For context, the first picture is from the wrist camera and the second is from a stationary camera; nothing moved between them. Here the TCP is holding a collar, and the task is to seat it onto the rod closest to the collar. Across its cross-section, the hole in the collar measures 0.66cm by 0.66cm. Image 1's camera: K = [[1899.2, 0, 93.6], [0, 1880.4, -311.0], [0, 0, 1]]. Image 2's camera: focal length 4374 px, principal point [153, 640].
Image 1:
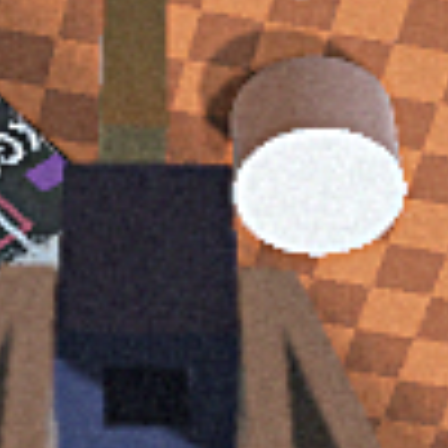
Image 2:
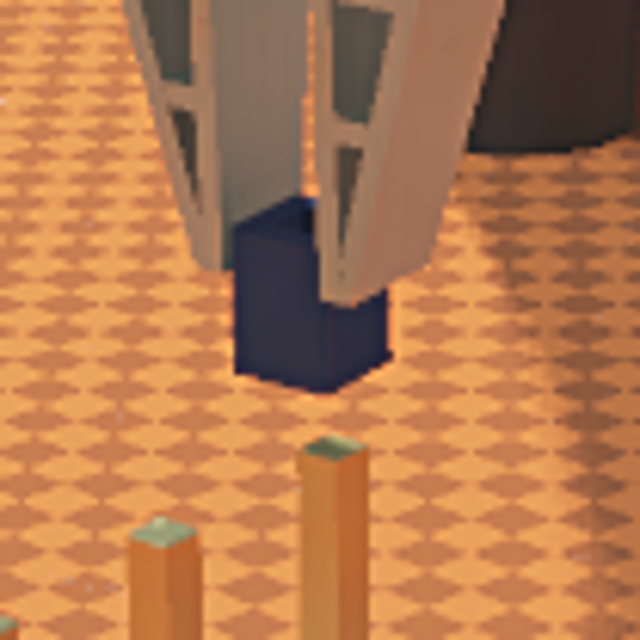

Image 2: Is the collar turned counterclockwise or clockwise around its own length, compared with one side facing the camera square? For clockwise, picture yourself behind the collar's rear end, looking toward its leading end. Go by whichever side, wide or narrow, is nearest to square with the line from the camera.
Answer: Clockwise
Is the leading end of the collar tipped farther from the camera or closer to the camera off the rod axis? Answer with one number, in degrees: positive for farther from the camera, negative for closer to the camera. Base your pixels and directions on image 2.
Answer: 0
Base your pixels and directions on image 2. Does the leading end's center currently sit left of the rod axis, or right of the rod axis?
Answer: Left
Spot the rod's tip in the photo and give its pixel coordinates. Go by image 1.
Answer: [132, 154]
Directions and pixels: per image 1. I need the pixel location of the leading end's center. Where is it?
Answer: [147, 222]
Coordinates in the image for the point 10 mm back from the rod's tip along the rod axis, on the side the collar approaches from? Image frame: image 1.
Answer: [130, 237]
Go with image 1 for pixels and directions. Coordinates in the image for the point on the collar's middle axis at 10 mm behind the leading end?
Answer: [147, 314]
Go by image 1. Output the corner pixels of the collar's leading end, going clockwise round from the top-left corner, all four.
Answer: [63, 158], [233, 161], [228, 283], [65, 280]
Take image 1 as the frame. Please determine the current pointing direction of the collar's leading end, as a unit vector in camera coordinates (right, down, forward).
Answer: [0.03, -0.48, 0.88]
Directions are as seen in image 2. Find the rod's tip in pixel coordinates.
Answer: [332, 445]
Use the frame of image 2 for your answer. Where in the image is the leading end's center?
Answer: [312, 368]
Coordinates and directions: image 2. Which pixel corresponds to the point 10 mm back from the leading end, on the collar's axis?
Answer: [311, 288]
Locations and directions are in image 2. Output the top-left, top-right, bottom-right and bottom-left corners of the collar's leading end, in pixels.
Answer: [230, 374], [299, 337], [394, 361], [326, 399]
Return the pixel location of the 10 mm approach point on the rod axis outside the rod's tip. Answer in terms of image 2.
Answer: [331, 366]
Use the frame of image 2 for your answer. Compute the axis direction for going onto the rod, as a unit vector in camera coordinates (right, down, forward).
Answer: [0.03, 0.90, 0.44]
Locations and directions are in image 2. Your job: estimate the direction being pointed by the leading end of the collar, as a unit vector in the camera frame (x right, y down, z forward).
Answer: [0.03, 0.90, 0.44]
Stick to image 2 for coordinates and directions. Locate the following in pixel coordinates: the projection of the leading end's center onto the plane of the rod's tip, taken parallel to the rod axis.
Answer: [313, 447]
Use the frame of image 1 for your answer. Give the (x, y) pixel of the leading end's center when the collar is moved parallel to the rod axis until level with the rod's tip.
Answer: [148, 138]
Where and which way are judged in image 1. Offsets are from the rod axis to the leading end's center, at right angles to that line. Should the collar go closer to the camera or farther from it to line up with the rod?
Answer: Farther
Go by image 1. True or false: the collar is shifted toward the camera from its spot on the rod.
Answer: True
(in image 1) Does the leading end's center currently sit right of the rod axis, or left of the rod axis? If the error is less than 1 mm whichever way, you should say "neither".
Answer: Right
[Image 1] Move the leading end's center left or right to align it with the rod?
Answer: Left
